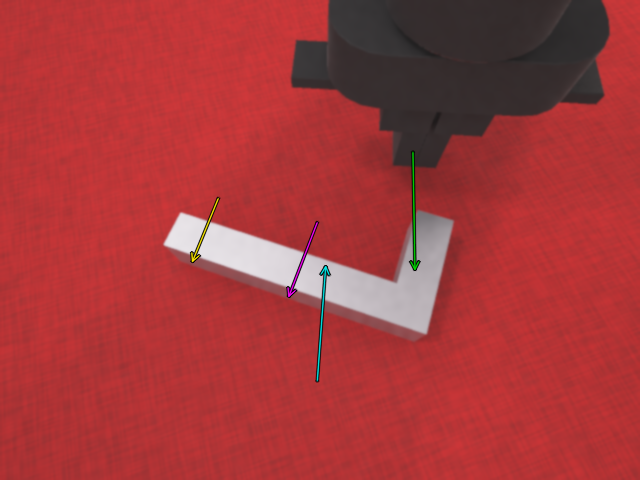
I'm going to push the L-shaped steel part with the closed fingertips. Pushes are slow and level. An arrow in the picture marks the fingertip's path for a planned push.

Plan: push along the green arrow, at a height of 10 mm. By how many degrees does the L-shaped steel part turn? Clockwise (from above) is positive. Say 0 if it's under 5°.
22

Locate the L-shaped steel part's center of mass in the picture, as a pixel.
(326, 273)
